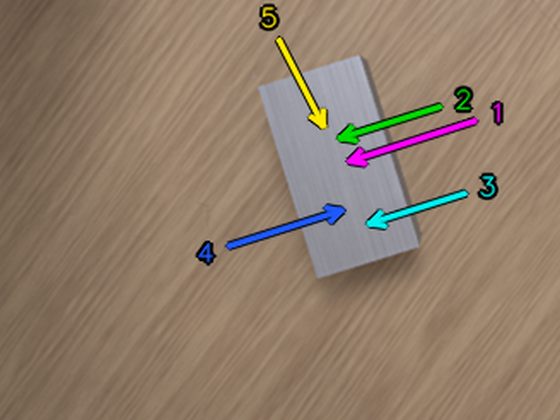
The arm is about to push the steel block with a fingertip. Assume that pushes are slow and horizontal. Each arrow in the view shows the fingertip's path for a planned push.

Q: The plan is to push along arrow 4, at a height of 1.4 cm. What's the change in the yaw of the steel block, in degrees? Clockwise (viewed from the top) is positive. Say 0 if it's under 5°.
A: -26

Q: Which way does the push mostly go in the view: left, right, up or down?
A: right

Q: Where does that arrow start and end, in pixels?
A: From [229, 245] to [341, 210]
